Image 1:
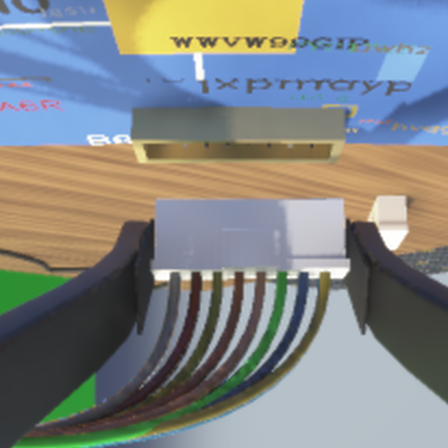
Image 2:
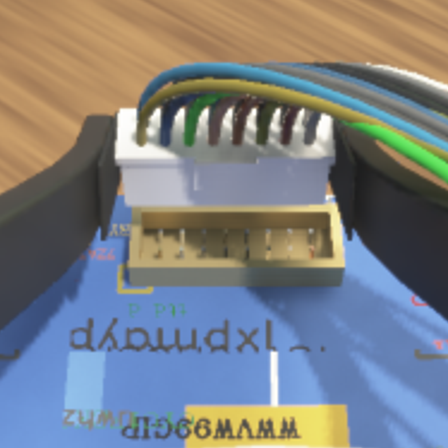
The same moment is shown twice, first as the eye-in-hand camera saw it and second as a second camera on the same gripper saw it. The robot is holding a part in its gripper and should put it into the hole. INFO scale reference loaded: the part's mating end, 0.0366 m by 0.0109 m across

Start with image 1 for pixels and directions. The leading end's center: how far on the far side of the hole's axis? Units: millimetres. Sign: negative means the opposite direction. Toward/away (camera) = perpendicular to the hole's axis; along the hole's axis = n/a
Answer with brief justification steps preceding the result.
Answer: Image 1: leading end at [249, 205], hole at [237, 151]
Image 2: leading end at [224, 183], hole at [236, 235]
Let g be the gap along the axis, d the offset away from image 1's camera, and s the offset to the right in image 1
s ≈ 2.2 mm
In image 1 it looks 10.7 mm out along the axis: 0.95 g + 0.3 d = 10.7
In image 2 it looks 9.5 mm out along the axis: 0.59 g + 0.8 d - 0.04 s = 9.5
Solving: g = 9.7 mm, d = 4.8 mm
Answer: +4.8
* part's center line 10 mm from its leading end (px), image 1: [249, 254]
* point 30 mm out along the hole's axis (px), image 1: [238, 302]
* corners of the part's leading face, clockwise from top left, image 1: [155, 199], [343, 198], [337, 210], [160, 211]
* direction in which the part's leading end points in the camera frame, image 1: [-0.01, -0.98, 0.18]
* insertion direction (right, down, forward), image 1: [0.00, -0.98, 0.18]
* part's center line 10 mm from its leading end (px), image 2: [225, 148]
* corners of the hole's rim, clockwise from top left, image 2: [141, 211], [329, 211], [334, 258], [139, 259]
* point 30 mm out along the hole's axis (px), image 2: [240, 128]
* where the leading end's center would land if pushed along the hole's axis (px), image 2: [224, 215]
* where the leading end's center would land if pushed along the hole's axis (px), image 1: [249, 158]
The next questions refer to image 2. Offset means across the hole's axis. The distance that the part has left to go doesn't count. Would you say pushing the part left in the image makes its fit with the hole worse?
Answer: Yes
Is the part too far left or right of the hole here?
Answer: left
